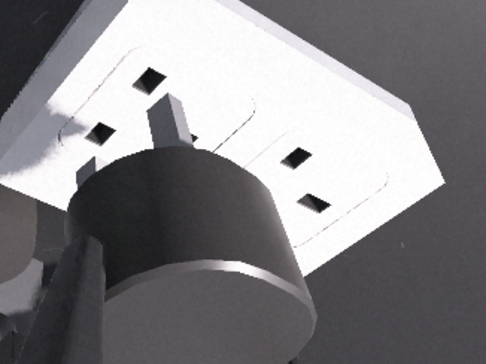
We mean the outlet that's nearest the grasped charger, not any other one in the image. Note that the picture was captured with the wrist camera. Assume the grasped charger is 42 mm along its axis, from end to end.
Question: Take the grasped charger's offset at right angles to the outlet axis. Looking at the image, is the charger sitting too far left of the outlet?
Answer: No
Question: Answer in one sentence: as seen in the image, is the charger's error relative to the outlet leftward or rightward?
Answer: Its error is rightward.
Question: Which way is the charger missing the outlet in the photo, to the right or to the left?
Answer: It's missing it to the right.
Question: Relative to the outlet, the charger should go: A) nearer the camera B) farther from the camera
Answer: B
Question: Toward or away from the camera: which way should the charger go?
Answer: Away from the camera
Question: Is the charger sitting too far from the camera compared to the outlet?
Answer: No
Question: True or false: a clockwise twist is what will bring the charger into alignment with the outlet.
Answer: False
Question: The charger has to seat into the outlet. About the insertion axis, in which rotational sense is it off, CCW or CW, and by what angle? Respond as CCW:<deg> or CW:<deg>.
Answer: CW:9.7
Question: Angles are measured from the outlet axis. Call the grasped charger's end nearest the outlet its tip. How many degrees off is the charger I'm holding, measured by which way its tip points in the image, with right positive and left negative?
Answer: -8.2°
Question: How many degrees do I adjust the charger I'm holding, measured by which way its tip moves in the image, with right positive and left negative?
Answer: 8.2°
